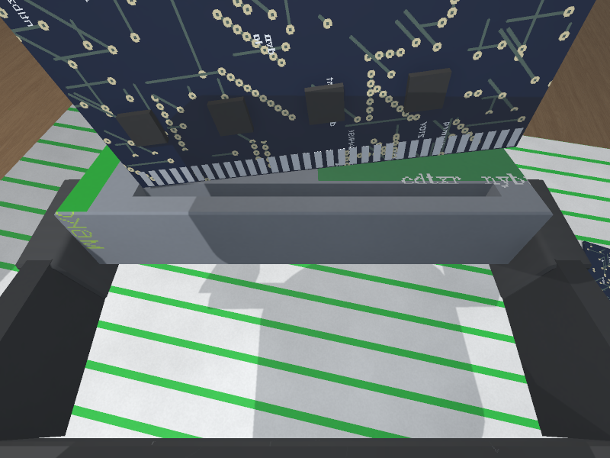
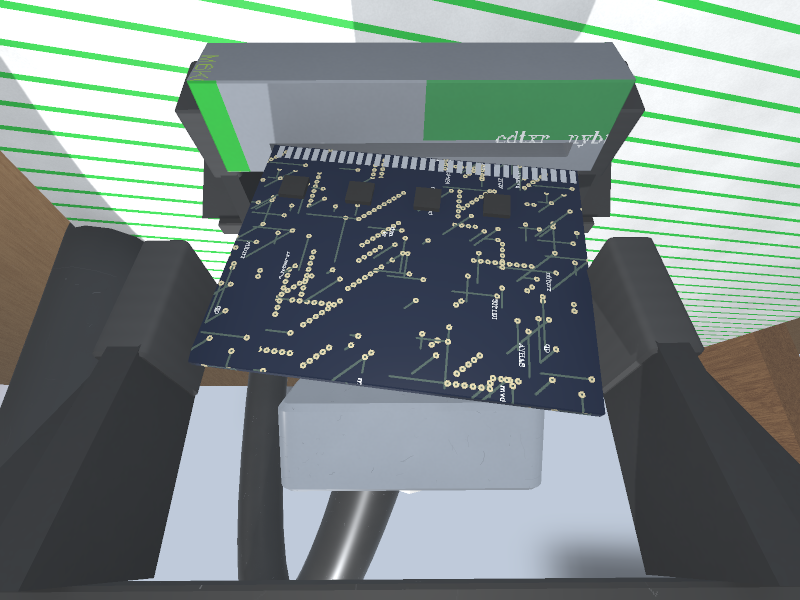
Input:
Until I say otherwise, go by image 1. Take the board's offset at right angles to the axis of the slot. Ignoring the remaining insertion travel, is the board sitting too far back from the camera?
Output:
Yes.

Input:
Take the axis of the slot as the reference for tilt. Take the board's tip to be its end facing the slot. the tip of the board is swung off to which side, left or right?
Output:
right

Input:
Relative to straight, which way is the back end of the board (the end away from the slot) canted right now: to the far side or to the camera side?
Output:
Camera side
